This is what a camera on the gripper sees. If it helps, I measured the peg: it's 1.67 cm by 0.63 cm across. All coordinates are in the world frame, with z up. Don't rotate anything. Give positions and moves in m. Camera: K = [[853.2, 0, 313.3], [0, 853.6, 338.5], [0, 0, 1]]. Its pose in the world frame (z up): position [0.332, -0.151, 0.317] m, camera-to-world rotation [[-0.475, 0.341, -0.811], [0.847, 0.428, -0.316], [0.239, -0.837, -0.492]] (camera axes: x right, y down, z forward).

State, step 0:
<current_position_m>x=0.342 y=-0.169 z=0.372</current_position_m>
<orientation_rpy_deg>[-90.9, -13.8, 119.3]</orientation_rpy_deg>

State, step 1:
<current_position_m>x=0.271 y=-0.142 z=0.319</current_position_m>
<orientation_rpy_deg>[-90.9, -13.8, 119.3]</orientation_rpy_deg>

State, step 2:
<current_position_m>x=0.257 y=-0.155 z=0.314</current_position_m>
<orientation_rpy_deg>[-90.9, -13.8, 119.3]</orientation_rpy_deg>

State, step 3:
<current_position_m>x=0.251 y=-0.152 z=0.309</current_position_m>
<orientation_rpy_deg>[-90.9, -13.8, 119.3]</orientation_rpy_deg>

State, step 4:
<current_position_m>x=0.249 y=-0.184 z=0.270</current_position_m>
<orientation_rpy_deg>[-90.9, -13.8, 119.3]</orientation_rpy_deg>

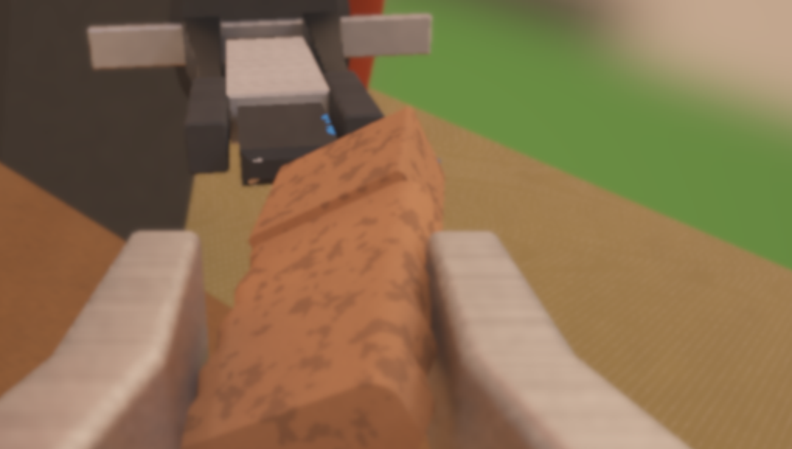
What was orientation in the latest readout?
[-90.9, -13.8, 119.3]
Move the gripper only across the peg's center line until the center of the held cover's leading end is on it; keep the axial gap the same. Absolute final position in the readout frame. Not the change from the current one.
x=0.255 y=-0.192 z=0.266
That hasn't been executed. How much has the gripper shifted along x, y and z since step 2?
x=-0.008 y=-0.029 z=-0.044
